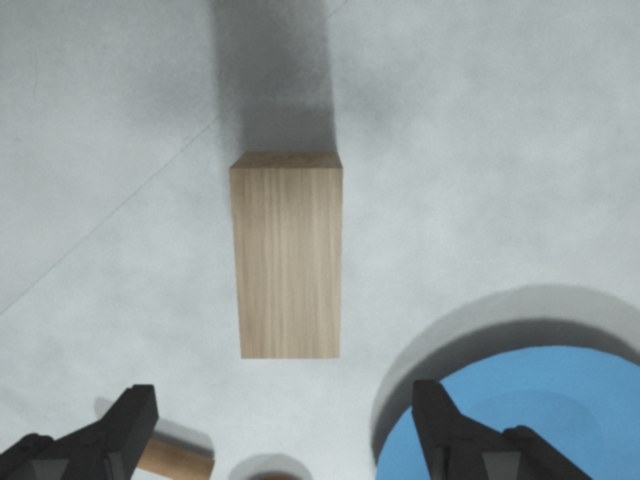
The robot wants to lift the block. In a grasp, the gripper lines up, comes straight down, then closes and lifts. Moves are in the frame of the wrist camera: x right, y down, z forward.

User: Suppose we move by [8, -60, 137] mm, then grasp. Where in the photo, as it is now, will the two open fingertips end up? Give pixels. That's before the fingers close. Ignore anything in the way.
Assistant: [251, 220] and [379, 219]

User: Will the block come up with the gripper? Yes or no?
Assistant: No

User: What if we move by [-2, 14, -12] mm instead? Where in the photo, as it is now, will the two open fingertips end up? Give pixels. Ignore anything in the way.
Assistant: [135, 467] and [413, 463]

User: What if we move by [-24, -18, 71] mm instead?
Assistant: [159, 306] and [327, 304]
